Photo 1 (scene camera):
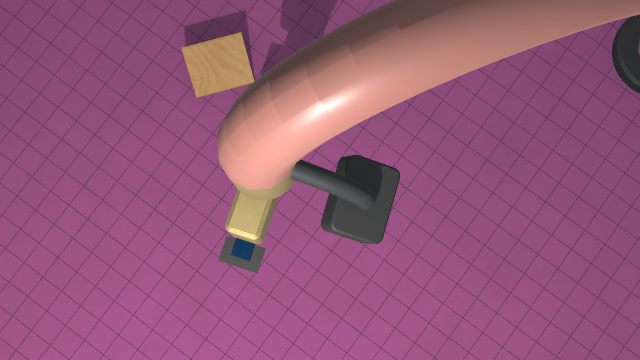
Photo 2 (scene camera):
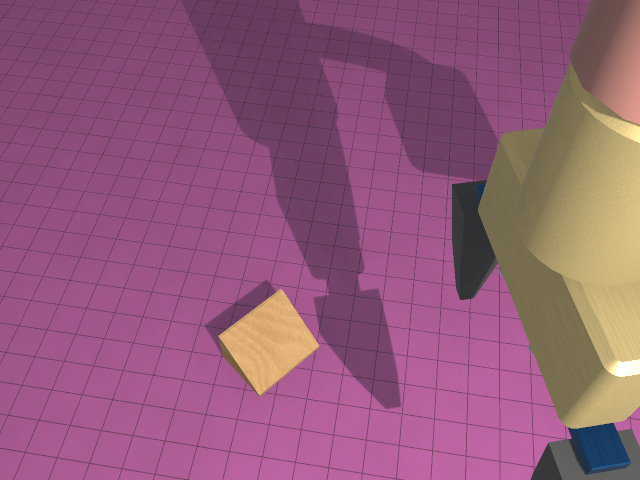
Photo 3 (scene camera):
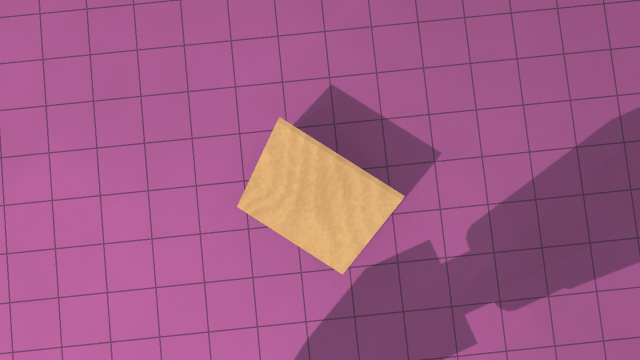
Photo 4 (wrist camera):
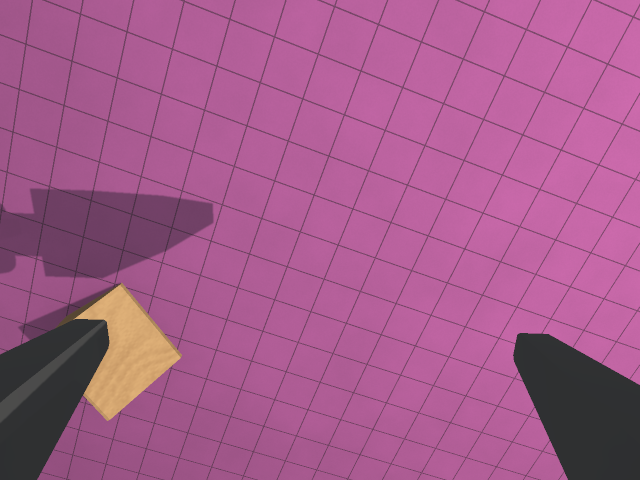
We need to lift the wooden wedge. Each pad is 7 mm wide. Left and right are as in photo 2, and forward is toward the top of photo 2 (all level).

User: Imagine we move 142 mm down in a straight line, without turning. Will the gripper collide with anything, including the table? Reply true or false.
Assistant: false
